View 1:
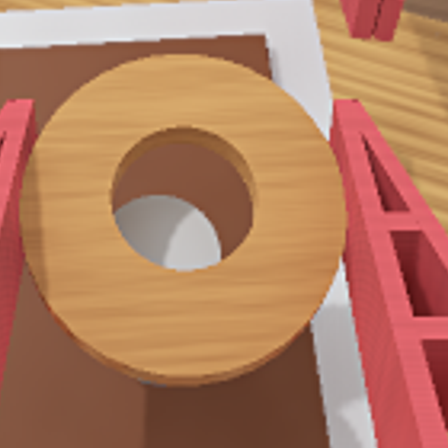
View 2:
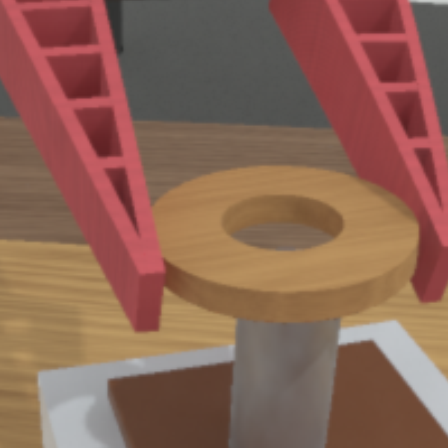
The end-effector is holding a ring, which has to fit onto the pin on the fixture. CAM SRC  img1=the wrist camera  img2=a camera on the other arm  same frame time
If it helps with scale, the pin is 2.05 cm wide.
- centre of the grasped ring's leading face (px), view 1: (182, 209)
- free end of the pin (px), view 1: (156, 257)
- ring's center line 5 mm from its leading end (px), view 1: (184, 196)
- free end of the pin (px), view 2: (292, 272)
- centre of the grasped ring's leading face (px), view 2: (281, 250)
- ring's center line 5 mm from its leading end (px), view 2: (282, 225)
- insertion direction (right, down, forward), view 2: [0.03, 0.88, 0.47]
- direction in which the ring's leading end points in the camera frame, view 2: [0.07, 0.87, 0.48]
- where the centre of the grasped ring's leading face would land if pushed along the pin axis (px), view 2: (279, 287)
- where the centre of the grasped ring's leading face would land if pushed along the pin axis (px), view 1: (182, 227)
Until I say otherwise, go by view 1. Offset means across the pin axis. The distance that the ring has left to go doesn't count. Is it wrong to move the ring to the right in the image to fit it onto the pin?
Yes
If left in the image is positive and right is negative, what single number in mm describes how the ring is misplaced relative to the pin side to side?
-4 mm
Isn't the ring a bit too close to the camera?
No
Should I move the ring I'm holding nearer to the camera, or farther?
I should move it nearer.
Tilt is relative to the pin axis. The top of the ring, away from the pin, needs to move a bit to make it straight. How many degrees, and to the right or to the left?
2° to the left
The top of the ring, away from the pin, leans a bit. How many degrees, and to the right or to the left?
2° to the right
